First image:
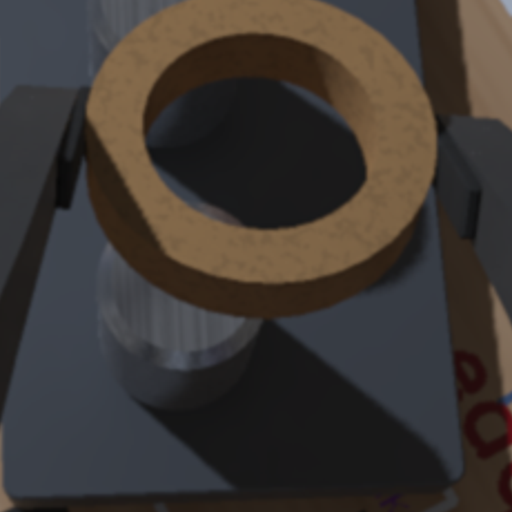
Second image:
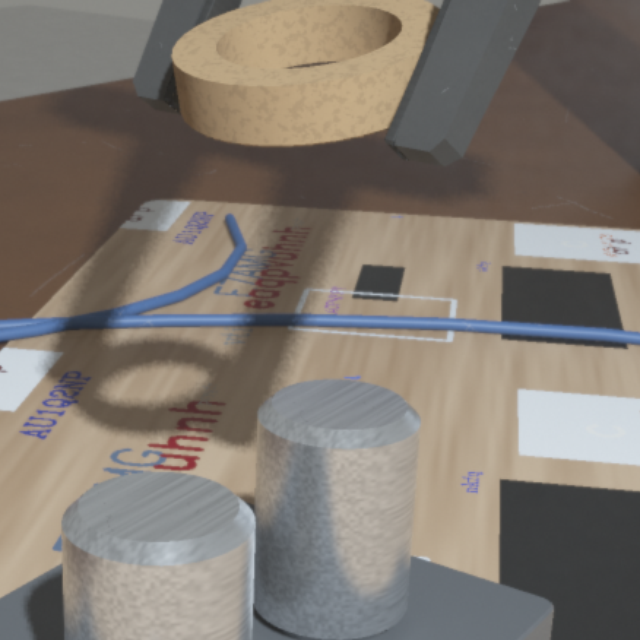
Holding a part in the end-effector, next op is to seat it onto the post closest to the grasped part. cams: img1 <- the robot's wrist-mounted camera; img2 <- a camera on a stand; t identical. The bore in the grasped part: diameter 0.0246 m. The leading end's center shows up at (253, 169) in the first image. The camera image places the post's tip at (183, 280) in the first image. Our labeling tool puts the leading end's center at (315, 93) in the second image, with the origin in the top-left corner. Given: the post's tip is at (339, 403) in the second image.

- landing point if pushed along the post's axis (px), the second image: (302, 395)
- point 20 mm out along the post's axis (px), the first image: (189, 237)
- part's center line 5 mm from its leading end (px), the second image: (311, 57)
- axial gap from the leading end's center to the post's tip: 43.6 mm
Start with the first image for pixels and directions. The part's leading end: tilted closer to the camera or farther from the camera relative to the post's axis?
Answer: closer
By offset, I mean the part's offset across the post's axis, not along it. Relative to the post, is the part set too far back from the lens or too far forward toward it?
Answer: Too far back from the lens, 1.9 mm.
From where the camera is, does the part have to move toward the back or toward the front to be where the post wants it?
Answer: front
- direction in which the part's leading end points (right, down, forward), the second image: [0.13, 0.84, 0.53]
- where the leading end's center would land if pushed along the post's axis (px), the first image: (227, 274)
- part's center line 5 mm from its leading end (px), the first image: (257, 143)
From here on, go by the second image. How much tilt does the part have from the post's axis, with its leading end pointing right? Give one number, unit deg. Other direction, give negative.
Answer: +8
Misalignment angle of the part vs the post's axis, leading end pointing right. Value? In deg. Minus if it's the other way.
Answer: +8
